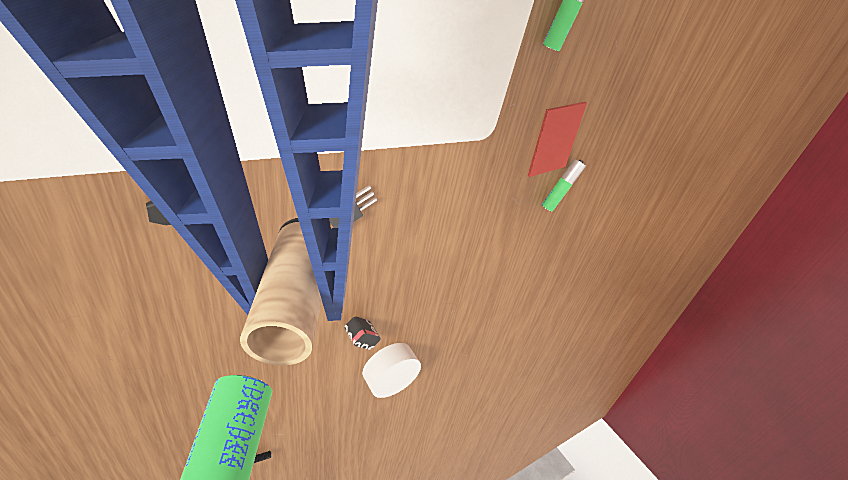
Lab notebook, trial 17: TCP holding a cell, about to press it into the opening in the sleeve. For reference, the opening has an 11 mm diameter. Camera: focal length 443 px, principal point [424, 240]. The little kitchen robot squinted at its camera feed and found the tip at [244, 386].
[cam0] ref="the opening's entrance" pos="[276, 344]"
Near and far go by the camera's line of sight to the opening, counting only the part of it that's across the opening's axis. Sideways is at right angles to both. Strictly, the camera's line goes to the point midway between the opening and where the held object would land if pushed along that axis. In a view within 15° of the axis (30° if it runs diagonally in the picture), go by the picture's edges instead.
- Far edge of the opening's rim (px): [271, 360]
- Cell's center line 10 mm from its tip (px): [227, 440]
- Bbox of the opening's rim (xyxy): [247, 325, 305, 361]
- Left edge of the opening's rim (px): [247, 338]
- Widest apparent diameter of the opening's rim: 59 px
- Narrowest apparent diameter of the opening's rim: 35 px
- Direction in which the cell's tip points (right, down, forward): [0.03, -0.74, 0.67]
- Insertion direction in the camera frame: [-0.03, -0.63, 0.78]
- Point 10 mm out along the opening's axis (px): [263, 390]
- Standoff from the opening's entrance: 5.3 mm
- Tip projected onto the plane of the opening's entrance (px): [252, 362]
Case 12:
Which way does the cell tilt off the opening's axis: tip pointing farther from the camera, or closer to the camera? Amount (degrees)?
9.1° closer
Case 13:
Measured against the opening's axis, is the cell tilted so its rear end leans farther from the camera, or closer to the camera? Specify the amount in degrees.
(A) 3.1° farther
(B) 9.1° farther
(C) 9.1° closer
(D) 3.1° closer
B
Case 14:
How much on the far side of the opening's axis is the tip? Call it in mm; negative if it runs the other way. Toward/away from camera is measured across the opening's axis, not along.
7.4
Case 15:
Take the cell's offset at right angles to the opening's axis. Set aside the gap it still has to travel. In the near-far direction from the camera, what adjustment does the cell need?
Move it nearer the camera.
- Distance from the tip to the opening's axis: 8.1 mm
